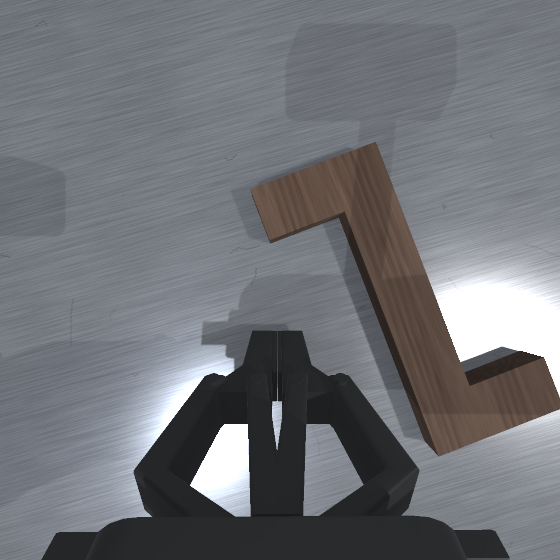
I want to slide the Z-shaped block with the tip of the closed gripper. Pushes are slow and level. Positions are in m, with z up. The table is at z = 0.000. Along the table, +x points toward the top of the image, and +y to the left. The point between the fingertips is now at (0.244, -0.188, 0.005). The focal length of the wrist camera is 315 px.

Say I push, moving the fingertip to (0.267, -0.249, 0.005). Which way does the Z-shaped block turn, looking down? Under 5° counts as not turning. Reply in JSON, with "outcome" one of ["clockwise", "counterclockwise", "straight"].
{"outcome": "straight"}
